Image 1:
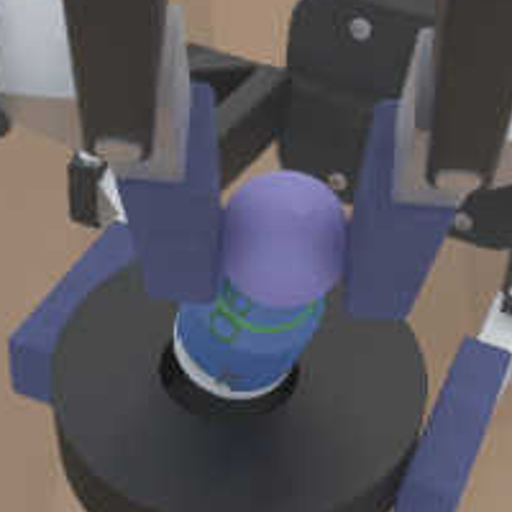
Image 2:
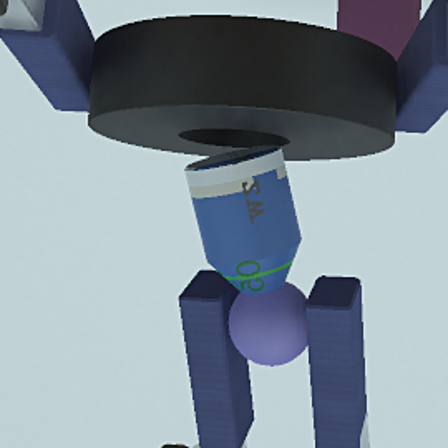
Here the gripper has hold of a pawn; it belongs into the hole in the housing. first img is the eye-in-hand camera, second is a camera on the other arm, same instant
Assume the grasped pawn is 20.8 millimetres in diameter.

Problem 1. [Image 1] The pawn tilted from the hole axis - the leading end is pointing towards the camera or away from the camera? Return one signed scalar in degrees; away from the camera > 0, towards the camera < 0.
19

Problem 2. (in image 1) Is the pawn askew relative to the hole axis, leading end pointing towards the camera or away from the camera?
Away

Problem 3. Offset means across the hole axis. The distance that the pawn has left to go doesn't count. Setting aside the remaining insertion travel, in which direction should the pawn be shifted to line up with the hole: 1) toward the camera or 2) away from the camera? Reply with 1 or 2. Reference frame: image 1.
1

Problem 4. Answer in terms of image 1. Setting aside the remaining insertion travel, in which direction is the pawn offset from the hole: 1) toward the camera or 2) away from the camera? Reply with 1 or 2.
2

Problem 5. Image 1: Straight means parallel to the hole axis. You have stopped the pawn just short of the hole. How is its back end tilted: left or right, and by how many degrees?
Right, 10°

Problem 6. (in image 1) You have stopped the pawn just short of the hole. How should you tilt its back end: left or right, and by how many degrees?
Left, 10°
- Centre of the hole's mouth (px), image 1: [229, 368]
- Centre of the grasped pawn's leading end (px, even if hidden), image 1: [234, 341]
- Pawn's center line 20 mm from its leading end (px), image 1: [258, 291]
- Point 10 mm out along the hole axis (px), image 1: [230, 327]
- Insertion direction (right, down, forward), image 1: [-0.09, 0.61, 0.79]
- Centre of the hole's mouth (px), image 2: [234, 138]
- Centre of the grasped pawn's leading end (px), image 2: [232, 156]
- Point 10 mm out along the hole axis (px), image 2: [232, 185]
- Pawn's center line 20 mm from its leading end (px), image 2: [253, 246]
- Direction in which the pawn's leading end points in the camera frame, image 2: [-0.21, -0.96, -0.16]
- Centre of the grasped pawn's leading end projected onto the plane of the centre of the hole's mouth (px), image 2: [233, 136]
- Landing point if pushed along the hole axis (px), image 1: [234, 357]
